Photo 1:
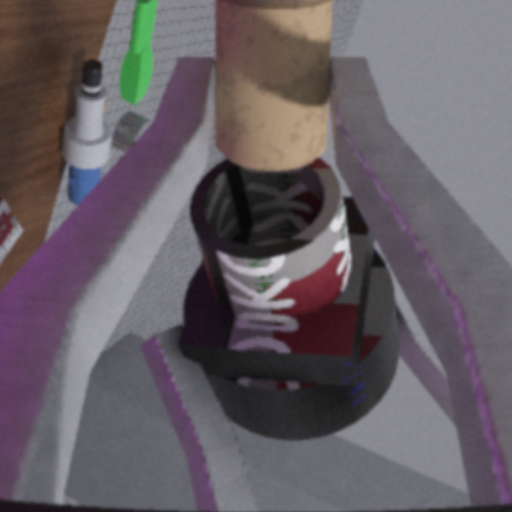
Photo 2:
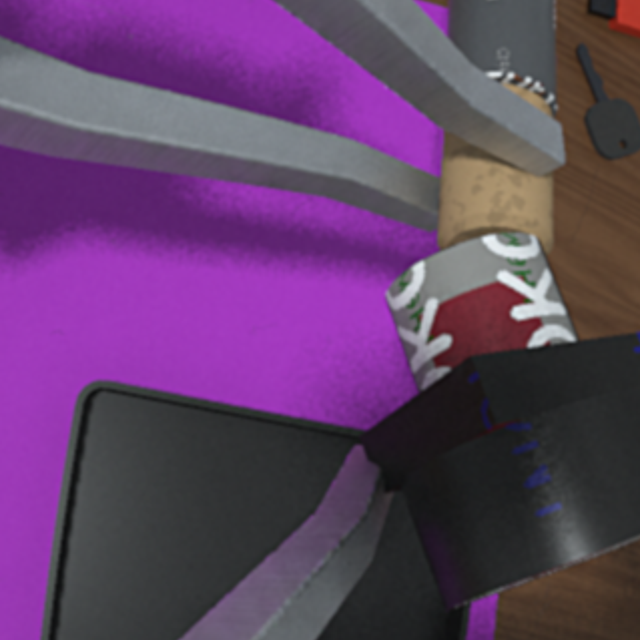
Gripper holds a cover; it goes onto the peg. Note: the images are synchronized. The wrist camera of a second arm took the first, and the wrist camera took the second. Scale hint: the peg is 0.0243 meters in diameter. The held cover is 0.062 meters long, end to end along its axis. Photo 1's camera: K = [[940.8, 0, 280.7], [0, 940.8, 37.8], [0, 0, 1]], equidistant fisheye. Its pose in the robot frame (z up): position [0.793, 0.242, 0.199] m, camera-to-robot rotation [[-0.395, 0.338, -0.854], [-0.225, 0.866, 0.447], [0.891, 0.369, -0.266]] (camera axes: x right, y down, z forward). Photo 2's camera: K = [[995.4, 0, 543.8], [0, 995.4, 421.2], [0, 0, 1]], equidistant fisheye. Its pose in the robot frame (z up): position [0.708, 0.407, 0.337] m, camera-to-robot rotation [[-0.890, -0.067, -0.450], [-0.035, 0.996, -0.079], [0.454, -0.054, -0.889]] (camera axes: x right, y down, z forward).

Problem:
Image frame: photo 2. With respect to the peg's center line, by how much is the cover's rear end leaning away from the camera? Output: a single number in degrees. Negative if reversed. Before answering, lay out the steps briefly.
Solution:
If it were straight, the cover would be seen about 61° from end-on
It's seen about 71° from end-on
Its rear end leans 71 - 61 = 10° away from the camera, so its leading end points toward the camera
Final answer: 10

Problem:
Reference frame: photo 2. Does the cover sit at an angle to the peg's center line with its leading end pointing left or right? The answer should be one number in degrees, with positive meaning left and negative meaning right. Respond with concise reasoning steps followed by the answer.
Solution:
Leading end at (463, 271)
50 mm back along its center line: (551, 505)
If it were straight, that would be at (455, 514)
The difference has a component of 97.6 px right
At about 5.36 px/mm, that's 97.6 / 5.36 = 18.2 mm
Its rear end leans asin(18.2 / 50) = 21° that way, so its leading end points left
Final answer: 21

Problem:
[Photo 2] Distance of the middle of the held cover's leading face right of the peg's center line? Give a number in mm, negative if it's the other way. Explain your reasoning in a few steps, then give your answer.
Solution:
Leading end at (463, 271), peg at (494, 251)
Gap along the axis ≈ 7.7 mm
Pushed straight on, it lands at (464, 238)
Its miss has a component of 30.4 px left
Scale that way ≈ 4.85 px/mm
Offset = 30.4 / 4.85 = 6.3 mm
Final answer: -6.3

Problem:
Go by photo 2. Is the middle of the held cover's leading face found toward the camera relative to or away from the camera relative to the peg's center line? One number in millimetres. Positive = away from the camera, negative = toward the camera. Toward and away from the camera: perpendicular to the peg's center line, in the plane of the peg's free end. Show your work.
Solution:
Photo 2: leading end at (463, 271), peg at (494, 251)
Photo 1: leading end at (264, 198), peg at (270, 151)
Let g be the gap along the axis, d the offset away from photo 2's camera, and s the offset to the right in photo 2
s ≈ -6.3 mm
In photo 2 it looks 4.2 mm out along the axis: 0.86 g + 0.5 d + 0.01 s = 4.2
In photo 1 it looks 10.2 mm out along the axis: 0.92 g - 0.28 d - 0.28 s = 10.2
Solving: g = 7.7 mm, d = -4.8 mm
Final answer: -4.8
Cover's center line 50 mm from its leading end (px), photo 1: (294, 329)
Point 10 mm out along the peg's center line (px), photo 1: (270, 192)
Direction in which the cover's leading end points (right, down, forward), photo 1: [-0.14, -0.78, -0.60]
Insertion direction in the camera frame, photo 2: [0.00, -0.94, 0.35]
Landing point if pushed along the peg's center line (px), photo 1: (265, 165)
